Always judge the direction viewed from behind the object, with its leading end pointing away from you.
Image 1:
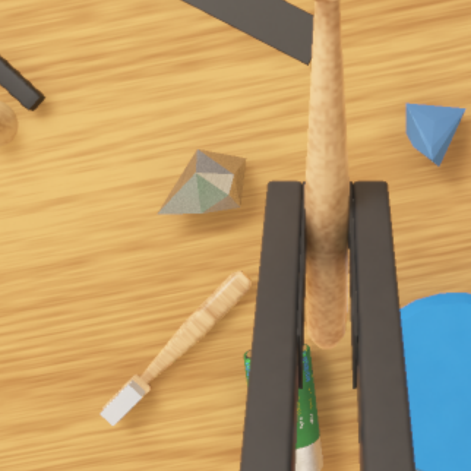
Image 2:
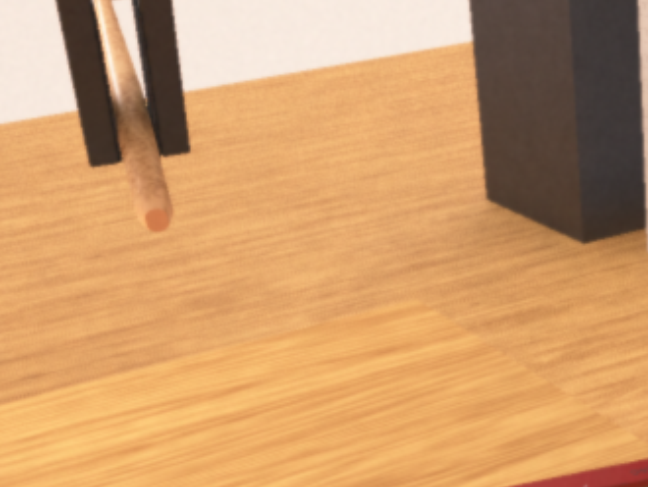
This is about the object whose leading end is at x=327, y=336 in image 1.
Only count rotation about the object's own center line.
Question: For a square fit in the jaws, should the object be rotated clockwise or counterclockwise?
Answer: Counterclockwise
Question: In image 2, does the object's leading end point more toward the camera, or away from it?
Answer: Toward
